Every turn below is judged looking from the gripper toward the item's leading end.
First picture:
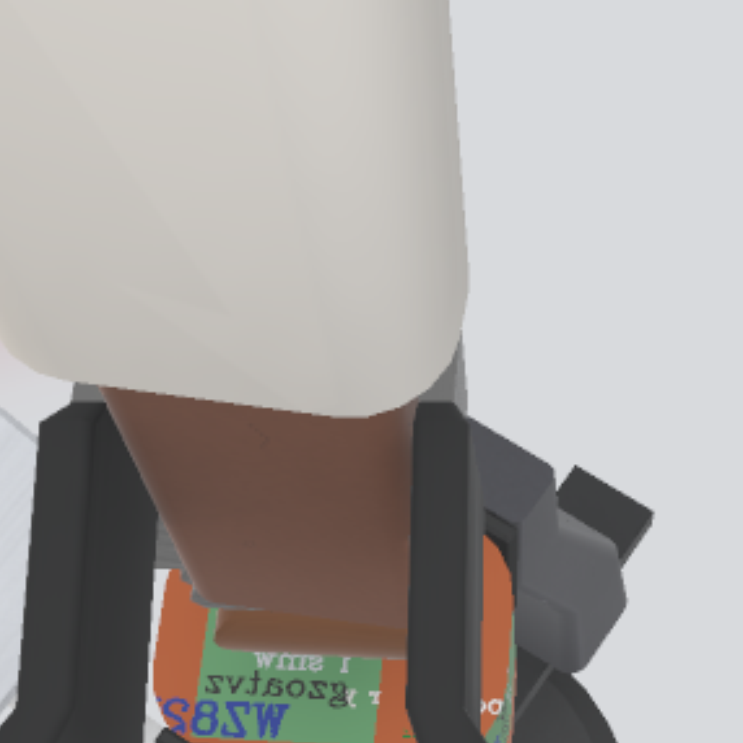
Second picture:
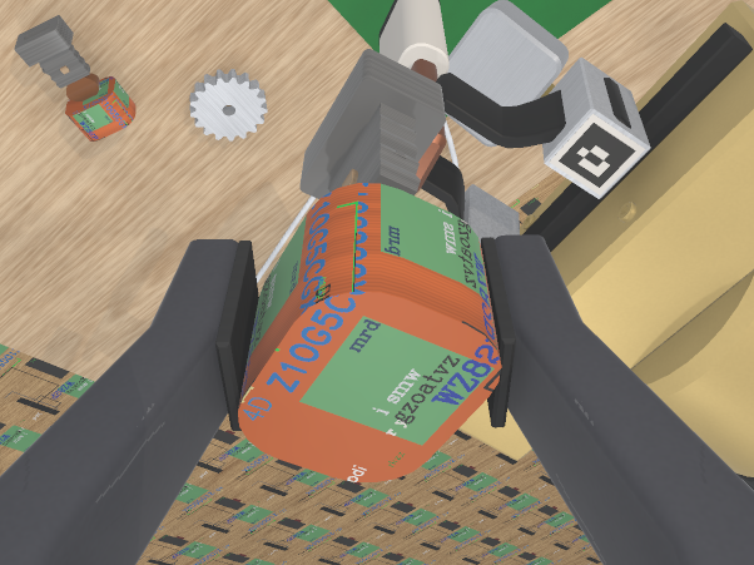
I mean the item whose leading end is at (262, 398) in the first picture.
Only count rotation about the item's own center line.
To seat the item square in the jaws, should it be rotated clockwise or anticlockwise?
Anticlockwise

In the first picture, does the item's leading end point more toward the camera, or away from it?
Toward

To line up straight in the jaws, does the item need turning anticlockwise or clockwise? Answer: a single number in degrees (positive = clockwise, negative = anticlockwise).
-30
